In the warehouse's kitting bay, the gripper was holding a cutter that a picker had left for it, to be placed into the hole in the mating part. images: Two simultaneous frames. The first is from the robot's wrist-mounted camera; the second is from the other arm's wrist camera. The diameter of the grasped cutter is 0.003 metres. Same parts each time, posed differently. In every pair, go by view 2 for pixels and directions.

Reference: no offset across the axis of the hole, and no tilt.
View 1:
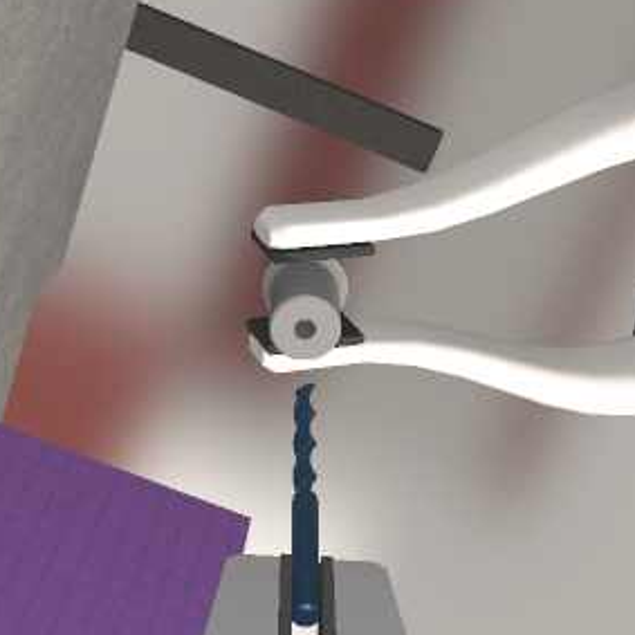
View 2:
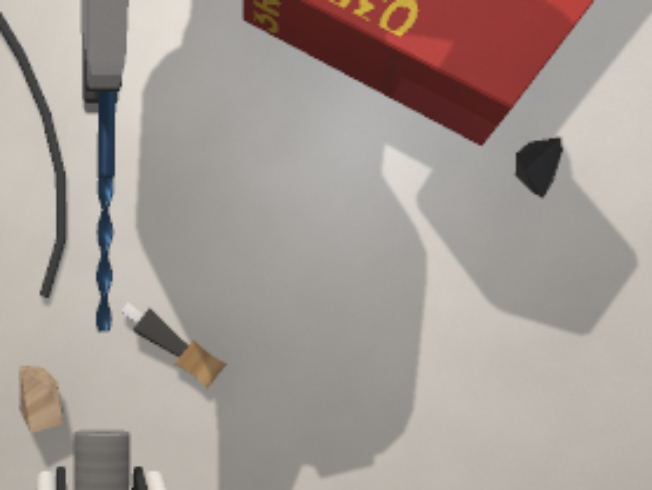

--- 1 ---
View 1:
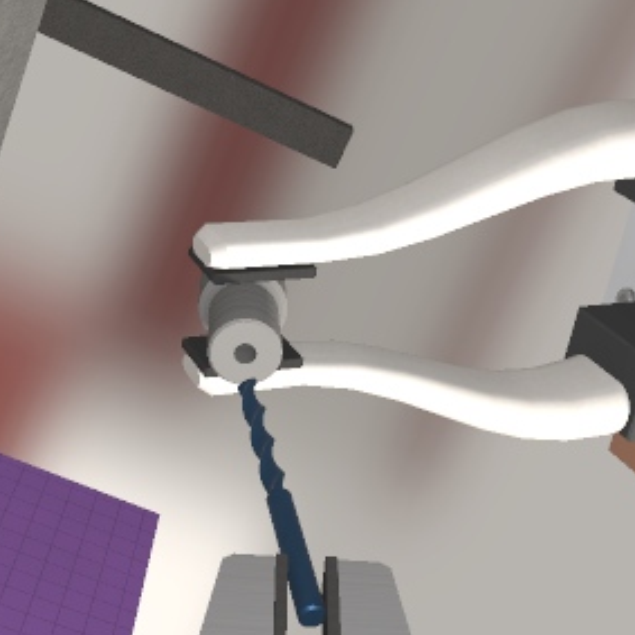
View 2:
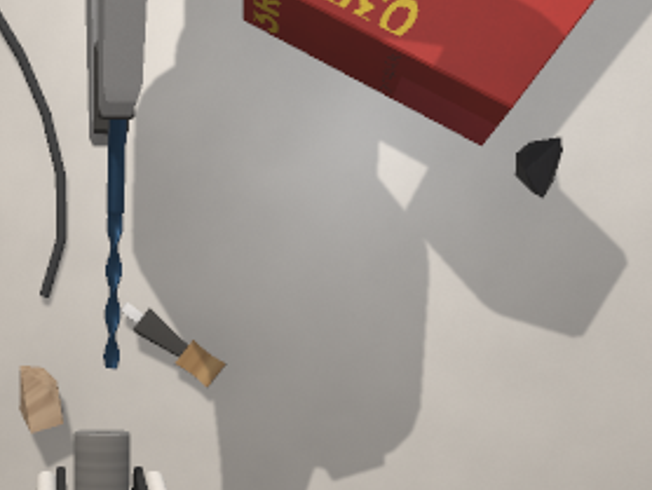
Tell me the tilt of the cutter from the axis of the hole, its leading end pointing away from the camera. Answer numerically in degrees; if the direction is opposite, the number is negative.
7

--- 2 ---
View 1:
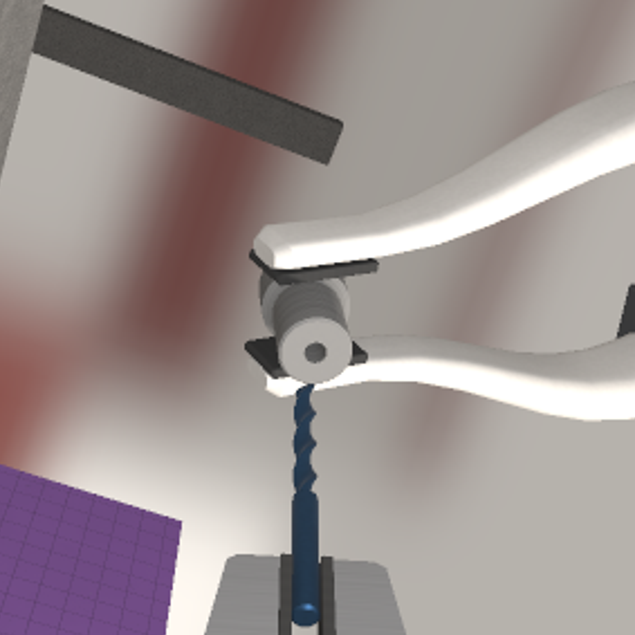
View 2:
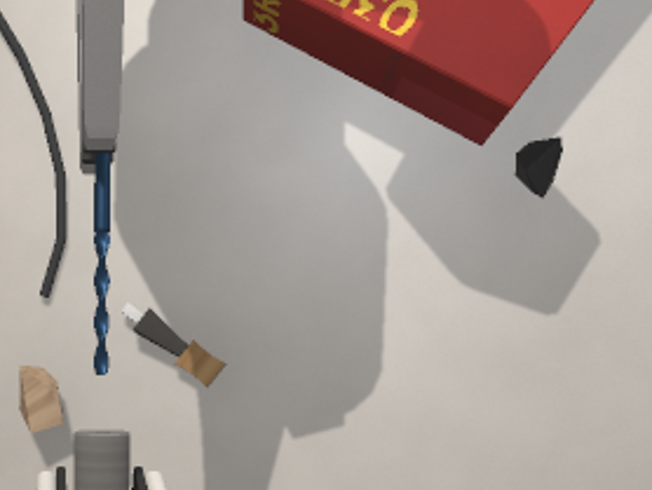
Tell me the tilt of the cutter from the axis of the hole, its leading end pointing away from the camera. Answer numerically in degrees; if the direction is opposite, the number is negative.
-5

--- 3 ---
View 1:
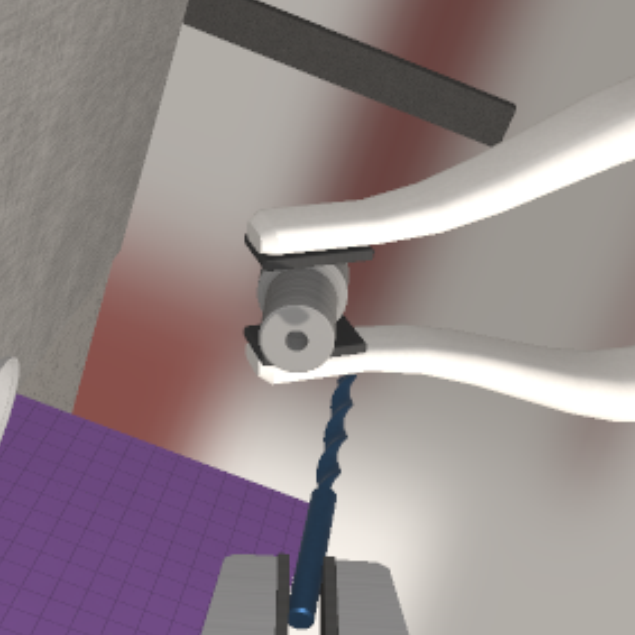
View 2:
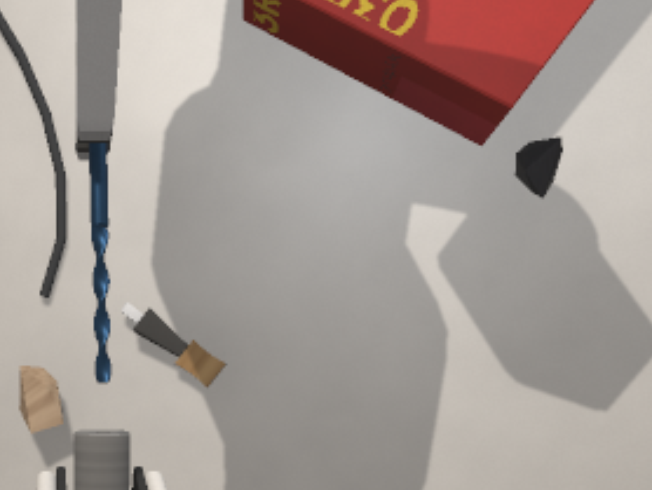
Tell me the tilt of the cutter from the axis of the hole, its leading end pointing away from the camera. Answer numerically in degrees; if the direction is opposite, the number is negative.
-4

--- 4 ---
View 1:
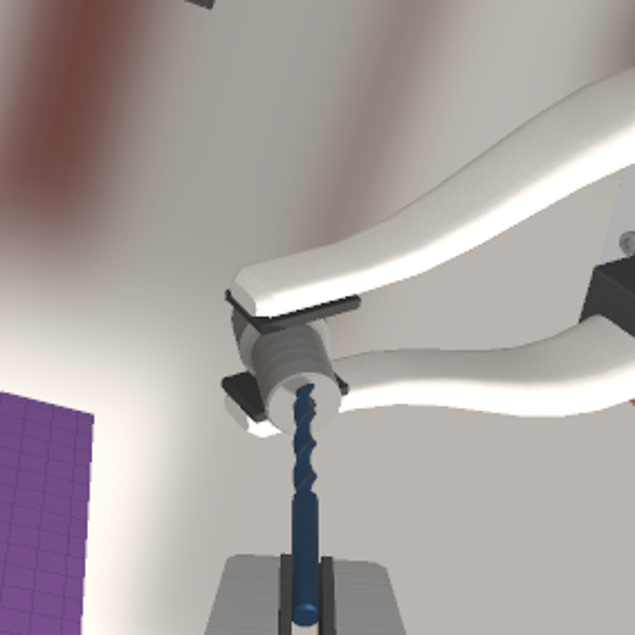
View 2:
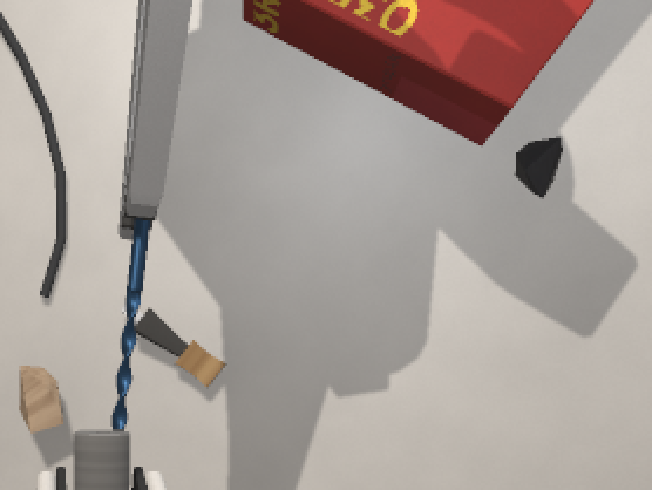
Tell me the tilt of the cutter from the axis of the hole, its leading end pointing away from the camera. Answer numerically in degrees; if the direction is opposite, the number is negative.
-12
